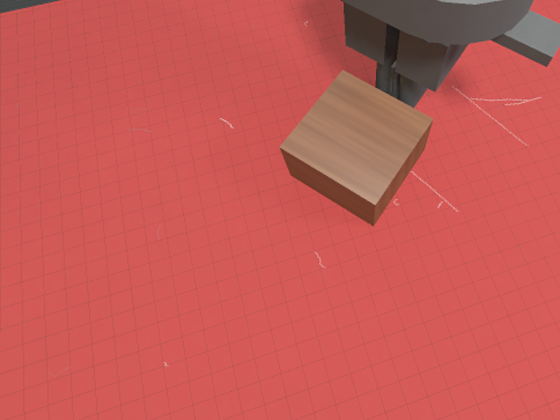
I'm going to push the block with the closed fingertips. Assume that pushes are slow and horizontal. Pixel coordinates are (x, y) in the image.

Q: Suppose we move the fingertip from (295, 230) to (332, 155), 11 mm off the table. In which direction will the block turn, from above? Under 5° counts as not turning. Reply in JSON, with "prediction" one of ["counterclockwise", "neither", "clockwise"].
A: {"prediction": "clockwise"}
